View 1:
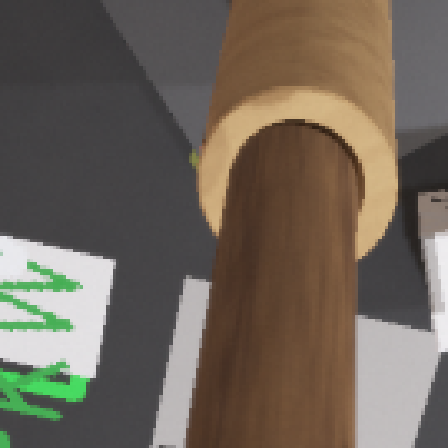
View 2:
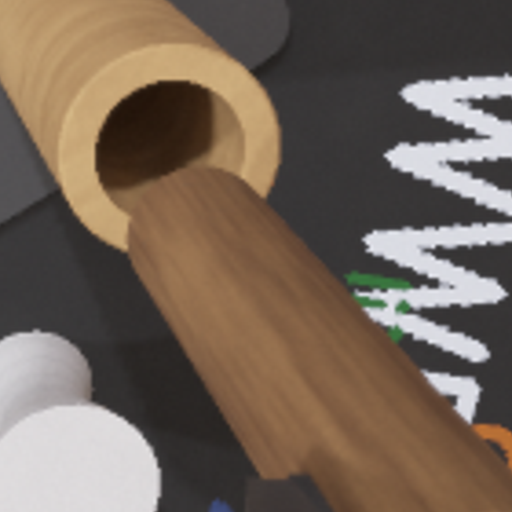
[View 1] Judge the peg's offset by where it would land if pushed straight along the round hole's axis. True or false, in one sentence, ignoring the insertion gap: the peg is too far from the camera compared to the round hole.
False, it is not too far from the camera.
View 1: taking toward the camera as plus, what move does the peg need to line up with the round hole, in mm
-5.0 mm
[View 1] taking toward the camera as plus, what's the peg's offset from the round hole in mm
+5.0 mm
